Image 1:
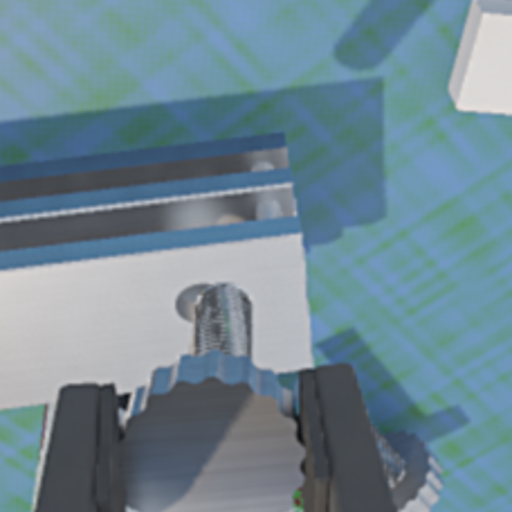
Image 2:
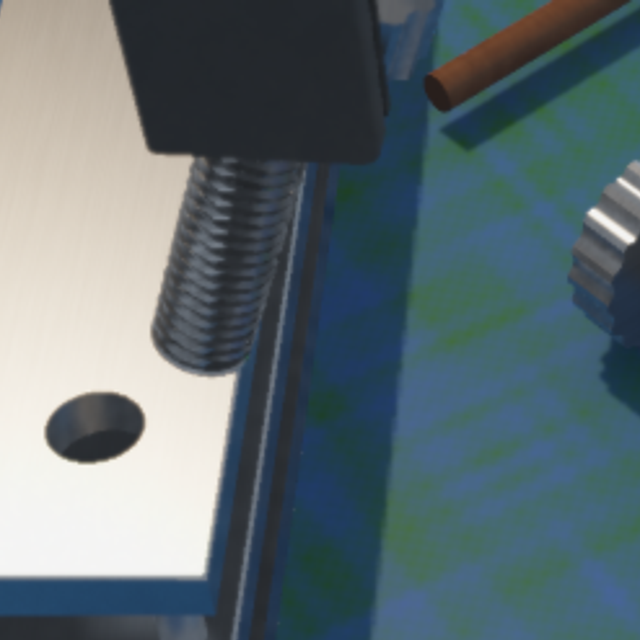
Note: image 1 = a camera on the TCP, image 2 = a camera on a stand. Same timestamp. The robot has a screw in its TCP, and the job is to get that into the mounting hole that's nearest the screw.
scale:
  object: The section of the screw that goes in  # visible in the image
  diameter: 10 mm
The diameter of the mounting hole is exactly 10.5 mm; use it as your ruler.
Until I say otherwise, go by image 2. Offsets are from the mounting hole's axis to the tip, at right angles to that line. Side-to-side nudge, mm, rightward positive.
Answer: -11.9 mm

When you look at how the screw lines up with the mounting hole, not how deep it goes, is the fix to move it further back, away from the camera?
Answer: Yes

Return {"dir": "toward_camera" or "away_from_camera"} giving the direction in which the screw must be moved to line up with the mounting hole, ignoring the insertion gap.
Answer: {"dir": "away_from_camera"}

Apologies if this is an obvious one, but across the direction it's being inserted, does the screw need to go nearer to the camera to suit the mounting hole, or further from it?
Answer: further

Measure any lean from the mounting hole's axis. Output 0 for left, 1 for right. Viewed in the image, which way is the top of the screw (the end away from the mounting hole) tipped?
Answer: 1

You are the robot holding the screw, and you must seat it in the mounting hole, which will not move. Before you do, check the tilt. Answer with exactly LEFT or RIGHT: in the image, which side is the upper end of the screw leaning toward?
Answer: RIGHT

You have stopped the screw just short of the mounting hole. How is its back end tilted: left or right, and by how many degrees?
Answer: Right, 20°
